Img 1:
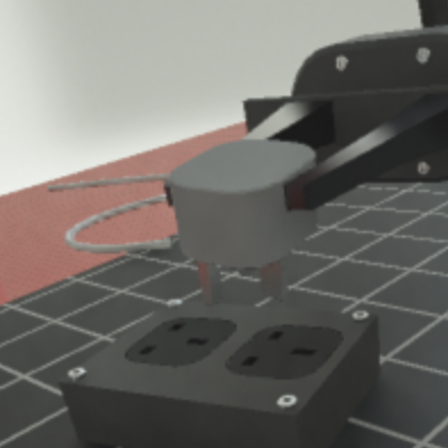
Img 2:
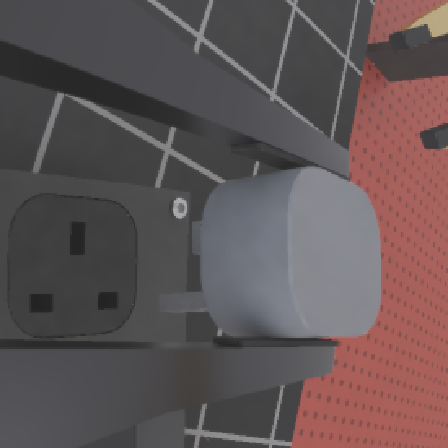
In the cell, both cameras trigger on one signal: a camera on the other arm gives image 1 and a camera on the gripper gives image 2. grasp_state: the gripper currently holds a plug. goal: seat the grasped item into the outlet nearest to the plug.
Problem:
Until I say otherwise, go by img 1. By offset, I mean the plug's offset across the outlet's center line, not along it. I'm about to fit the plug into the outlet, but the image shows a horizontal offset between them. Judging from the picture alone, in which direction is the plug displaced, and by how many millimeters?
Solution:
Left, 7.5 mm.

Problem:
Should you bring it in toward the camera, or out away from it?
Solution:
Out away from it

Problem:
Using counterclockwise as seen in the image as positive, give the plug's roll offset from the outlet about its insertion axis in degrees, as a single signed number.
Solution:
-4

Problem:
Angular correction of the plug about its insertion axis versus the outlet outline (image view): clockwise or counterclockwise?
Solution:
counterclockwise

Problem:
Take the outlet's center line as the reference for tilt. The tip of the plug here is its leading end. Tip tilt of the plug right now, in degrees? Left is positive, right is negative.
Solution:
+3°

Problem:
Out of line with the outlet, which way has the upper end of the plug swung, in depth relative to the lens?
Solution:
Toward the lens

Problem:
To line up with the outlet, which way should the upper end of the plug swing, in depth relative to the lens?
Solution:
Away from the lens
